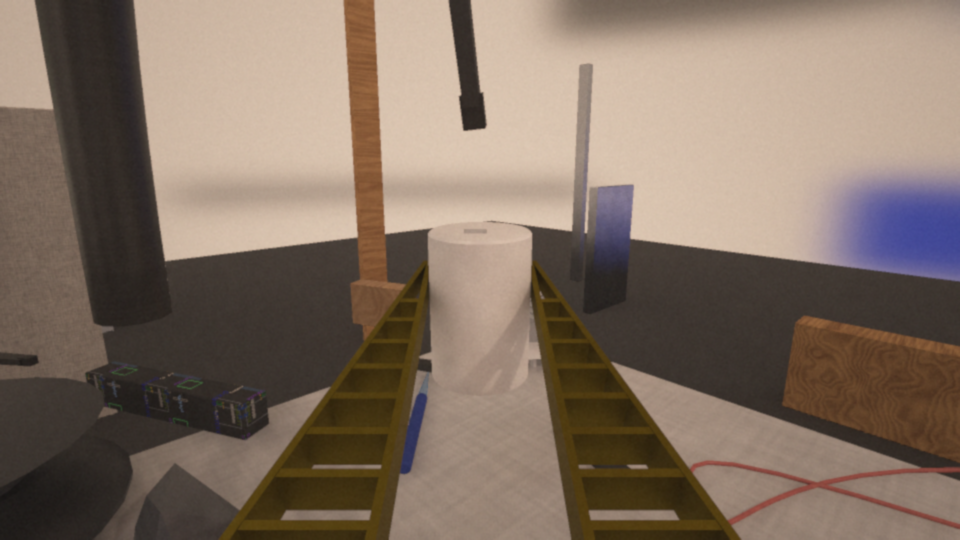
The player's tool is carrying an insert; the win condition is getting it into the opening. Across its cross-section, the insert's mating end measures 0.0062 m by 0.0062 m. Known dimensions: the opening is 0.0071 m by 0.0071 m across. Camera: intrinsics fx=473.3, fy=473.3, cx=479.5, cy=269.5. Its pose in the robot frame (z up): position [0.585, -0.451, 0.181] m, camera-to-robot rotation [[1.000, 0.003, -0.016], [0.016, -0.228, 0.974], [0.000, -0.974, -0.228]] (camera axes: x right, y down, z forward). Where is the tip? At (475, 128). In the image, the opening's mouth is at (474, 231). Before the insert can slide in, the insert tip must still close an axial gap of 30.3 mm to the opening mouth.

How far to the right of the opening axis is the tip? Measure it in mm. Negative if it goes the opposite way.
0
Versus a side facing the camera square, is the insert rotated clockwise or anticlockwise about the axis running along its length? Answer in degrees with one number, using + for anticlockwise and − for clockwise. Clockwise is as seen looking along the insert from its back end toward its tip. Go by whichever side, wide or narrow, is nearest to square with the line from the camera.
-5
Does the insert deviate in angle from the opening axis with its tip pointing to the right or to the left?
right
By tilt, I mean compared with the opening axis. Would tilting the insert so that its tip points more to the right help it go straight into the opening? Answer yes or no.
no
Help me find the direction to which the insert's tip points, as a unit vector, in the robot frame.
[0.12, 0.17, -0.98]
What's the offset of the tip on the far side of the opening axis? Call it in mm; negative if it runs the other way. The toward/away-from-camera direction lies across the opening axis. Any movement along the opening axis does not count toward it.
-7
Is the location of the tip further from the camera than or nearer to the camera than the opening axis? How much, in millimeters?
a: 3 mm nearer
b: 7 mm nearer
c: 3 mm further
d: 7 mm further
b
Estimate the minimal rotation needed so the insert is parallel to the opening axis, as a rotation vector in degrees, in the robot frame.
[-7, 7, 0]
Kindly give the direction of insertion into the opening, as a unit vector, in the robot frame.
[0.00, 0.05, -1.00]
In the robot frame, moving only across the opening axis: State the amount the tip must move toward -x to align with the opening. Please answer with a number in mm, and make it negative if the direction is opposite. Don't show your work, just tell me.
0
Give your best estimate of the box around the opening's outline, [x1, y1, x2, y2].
[463, 228, 486, 233]
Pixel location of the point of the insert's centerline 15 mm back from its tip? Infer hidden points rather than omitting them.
(468, 70)
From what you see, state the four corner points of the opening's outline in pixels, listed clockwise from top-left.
(463, 228), (486, 228), (486, 233), (463, 233)
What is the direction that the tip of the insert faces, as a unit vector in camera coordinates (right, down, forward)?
[0.12, 0.92, 0.38]
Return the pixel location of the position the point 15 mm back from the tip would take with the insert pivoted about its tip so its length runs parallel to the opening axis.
(475, 70)
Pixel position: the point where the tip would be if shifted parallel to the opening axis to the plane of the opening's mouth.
(475, 235)
